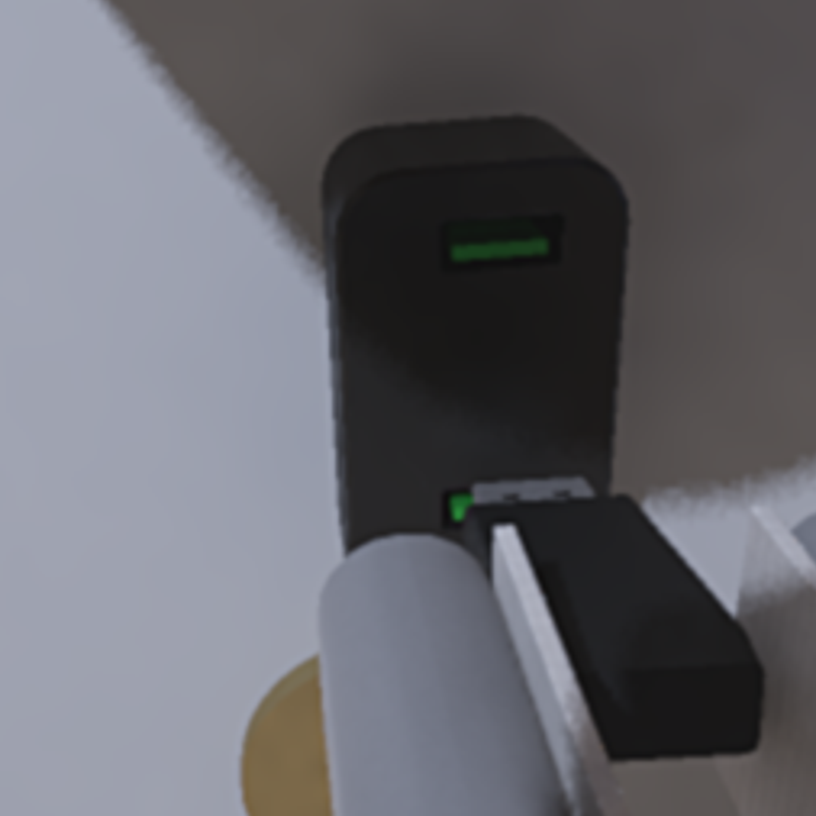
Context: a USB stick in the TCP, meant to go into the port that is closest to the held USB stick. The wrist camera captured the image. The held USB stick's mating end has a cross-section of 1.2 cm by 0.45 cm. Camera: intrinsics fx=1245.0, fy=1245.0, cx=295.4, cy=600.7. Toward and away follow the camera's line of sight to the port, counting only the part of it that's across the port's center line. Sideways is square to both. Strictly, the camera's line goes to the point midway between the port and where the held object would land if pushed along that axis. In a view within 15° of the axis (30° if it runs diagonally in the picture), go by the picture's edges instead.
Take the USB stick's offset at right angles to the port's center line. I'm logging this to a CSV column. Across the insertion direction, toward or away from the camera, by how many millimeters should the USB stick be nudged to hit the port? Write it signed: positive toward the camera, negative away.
-2.1

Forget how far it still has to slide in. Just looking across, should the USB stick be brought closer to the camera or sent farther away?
farther away

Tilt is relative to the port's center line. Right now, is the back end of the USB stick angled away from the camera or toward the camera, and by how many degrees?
Toward the camera, 9.2 degrees

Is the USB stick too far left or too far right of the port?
right

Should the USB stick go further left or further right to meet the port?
left
